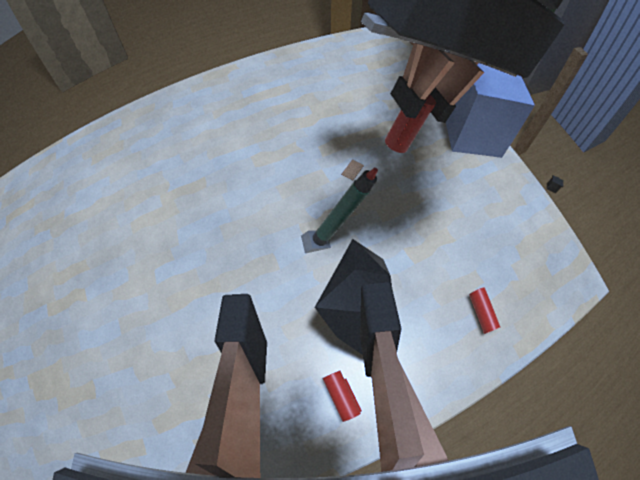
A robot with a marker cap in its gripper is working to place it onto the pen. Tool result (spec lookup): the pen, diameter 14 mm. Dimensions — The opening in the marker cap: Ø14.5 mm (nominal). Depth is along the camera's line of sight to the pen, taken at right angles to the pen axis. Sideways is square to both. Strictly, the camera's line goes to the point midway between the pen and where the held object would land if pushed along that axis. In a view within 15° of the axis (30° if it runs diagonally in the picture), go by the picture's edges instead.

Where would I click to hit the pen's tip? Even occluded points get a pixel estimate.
(375, 169)
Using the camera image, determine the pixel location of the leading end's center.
(395, 144)
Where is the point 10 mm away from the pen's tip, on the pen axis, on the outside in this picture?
(382, 161)
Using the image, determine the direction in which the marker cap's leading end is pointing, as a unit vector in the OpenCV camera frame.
[-0.28, 0.55, 0.79]
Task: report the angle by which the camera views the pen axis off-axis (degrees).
52
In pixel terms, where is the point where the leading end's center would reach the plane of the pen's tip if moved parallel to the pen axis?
(375, 169)
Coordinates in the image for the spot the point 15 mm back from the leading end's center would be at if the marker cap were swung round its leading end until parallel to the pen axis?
(407, 130)
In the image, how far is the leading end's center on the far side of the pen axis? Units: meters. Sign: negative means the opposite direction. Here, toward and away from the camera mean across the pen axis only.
-0.0001
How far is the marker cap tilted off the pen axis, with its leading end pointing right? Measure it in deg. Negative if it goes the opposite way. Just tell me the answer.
7
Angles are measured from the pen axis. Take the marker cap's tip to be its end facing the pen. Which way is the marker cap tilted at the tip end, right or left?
Right
